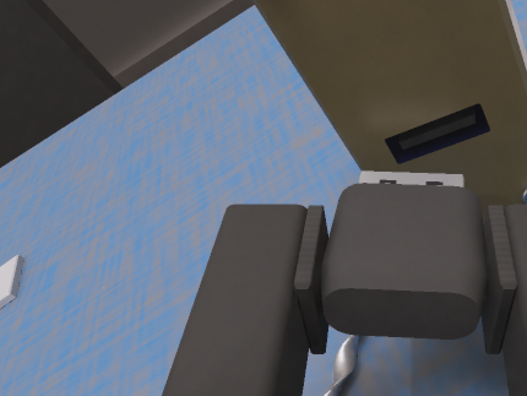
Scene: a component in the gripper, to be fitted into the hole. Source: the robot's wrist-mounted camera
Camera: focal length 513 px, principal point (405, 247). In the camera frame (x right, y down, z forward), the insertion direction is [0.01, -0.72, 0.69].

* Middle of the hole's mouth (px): (437, 135)
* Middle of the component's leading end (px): (411, 185)
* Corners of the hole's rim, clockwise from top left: (383, 139), (480, 102), (491, 131), (398, 164)
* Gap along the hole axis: 8.2 mm
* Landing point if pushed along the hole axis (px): (411, 160)
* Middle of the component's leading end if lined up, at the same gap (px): (438, 160)
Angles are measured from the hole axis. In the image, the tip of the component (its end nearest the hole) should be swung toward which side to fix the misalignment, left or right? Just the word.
left
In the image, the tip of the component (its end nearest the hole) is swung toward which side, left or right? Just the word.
right
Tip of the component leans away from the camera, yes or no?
Yes
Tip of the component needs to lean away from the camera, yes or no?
No
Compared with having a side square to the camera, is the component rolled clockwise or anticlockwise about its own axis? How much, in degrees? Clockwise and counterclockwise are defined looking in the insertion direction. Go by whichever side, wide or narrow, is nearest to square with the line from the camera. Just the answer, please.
3 degrees anticlockwise
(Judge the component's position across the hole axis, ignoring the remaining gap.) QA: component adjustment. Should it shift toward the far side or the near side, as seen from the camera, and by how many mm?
Near side, 5.8 mm
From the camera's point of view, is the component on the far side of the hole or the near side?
The far side
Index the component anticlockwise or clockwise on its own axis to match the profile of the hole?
Anticlockwise
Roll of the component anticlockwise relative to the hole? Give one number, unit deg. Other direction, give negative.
-24
